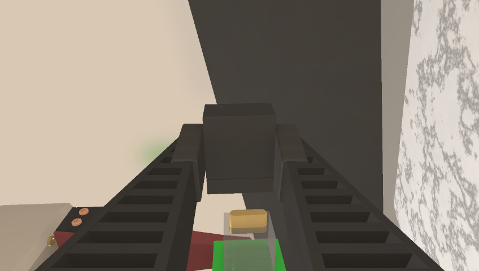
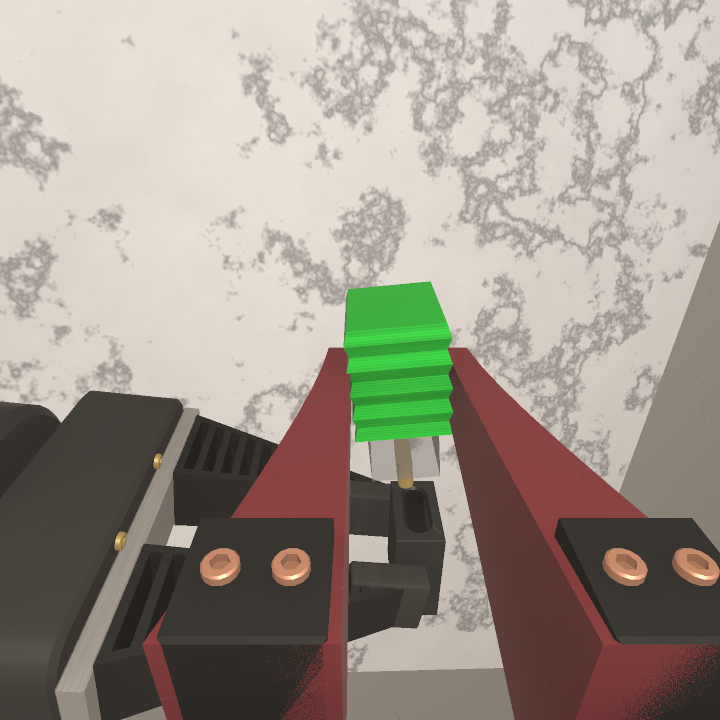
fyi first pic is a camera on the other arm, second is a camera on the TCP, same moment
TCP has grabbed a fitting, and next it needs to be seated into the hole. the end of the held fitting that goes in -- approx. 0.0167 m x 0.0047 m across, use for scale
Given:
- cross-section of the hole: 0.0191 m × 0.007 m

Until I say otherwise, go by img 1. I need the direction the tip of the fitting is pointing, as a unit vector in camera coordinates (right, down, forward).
[-0.01, -0.95, -0.32]
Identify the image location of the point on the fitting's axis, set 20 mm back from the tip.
(247, 249)
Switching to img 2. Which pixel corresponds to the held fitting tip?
(404, 471)
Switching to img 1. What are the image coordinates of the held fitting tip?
(248, 212)
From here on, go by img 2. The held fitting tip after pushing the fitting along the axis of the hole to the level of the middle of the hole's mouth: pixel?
(402, 500)
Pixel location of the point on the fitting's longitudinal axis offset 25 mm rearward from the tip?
(399, 403)
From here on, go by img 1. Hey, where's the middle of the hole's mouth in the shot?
(239, 183)
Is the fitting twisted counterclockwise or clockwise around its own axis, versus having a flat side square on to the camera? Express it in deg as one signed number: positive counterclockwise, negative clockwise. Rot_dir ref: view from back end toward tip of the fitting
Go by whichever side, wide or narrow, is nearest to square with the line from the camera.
-4
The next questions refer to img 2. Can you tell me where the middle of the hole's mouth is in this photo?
(416, 508)
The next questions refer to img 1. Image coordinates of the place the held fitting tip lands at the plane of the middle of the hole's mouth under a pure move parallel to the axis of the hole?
(248, 189)
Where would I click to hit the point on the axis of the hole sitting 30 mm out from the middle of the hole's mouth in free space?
(239, 236)
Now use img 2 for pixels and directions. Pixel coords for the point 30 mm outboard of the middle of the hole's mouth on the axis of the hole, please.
(422, 430)
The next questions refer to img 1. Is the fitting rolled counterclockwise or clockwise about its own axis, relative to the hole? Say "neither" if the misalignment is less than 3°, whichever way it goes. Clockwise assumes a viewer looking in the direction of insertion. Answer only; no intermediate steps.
neither
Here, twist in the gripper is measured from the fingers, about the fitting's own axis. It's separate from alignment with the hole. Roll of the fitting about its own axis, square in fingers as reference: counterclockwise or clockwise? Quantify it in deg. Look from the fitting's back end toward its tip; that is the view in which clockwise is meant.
0°
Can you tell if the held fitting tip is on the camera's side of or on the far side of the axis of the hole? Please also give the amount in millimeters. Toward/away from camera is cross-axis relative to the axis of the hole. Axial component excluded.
3.9 mm to the camera's side
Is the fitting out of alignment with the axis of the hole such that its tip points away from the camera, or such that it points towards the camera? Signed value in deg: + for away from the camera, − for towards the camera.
6
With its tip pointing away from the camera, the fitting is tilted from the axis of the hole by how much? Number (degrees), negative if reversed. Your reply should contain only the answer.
6
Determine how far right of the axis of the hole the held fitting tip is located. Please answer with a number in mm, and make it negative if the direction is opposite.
3.7
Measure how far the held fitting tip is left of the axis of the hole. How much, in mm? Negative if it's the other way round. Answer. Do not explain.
-3.7
